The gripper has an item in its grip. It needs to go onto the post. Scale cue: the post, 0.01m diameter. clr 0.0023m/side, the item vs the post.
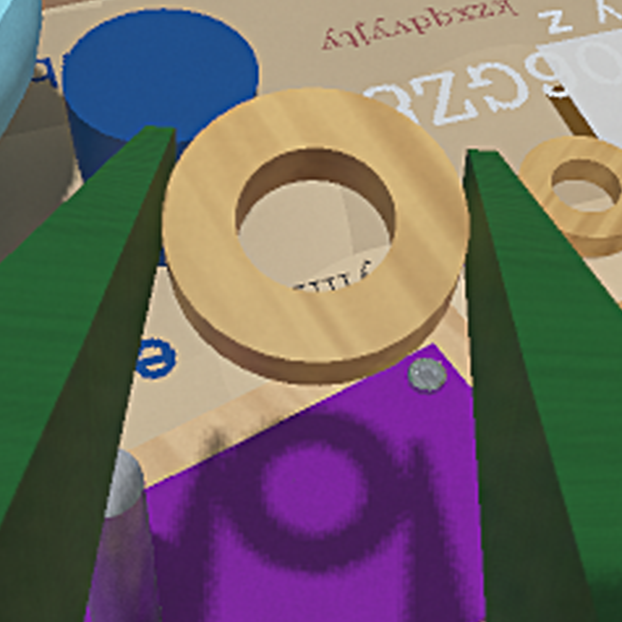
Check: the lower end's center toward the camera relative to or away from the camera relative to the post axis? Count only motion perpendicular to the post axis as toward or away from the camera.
away

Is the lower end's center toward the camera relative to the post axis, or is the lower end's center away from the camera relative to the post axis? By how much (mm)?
away, 0.8 mm

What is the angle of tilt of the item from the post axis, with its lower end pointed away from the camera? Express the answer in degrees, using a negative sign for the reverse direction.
14

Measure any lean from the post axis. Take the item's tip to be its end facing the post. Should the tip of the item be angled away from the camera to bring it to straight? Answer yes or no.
no

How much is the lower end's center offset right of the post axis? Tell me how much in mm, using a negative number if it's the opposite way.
23.3

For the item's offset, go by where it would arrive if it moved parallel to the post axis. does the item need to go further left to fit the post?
yes

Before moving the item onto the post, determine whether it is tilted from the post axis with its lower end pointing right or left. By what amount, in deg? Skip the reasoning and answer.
right, 2°

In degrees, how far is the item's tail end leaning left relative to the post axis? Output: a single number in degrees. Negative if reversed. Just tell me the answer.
2

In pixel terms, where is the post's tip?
[102, 480]

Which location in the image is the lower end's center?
[313, 248]

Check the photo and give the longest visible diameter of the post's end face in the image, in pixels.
84 px

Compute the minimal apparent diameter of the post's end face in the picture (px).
72 px

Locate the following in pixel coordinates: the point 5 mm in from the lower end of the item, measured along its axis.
[315, 224]

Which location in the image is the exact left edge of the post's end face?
[60, 482]

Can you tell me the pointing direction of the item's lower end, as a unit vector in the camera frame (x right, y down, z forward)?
[-0.03, 0.50, 0.86]

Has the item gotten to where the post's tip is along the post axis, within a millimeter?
no

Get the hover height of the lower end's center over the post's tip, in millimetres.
41.3 mm

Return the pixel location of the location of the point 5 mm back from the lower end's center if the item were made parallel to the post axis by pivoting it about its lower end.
[316, 213]

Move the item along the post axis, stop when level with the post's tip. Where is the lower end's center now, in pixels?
[297, 467]
